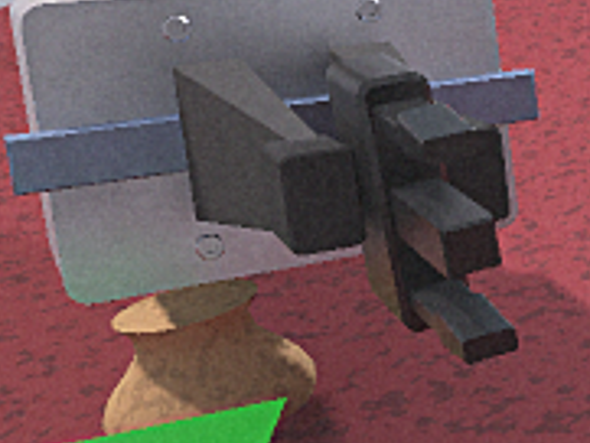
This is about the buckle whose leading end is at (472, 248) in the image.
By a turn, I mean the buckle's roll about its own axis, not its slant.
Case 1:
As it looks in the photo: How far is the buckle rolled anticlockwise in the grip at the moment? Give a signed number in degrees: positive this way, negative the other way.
4
